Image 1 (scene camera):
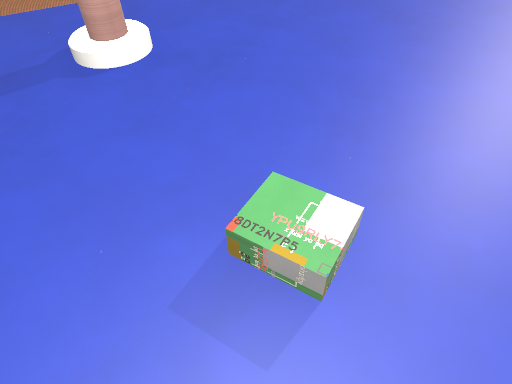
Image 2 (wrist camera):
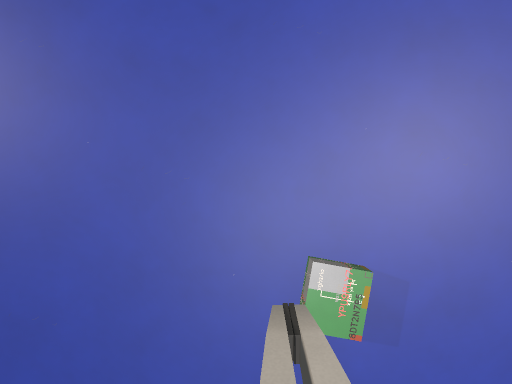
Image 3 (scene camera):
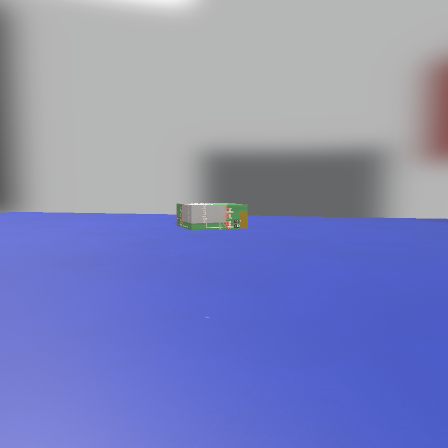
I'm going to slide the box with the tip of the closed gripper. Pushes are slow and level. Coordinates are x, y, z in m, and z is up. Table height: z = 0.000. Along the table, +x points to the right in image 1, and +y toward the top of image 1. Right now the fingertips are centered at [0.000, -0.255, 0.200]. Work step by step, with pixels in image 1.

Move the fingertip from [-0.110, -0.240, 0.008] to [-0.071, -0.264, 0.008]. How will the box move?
Center of mass: [295, 231]
Path: [239, 177] to [296, 200]
Looking along the push, its line passes 0.026 m left of the center of mass.
Pushing on the left turns it clockwise.
Answer: It slides, and turns clockwise by about 20° (seen from above).
